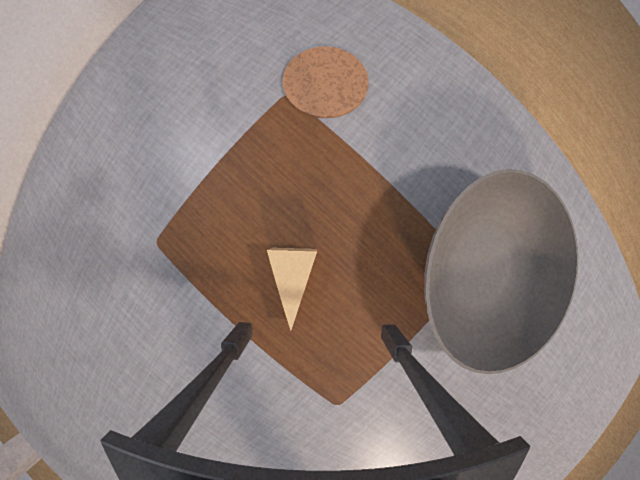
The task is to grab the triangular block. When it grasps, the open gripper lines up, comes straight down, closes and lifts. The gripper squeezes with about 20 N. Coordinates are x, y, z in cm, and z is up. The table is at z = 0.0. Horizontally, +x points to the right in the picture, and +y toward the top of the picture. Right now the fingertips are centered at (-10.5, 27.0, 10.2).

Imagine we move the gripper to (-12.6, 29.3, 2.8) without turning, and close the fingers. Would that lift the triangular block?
Yes
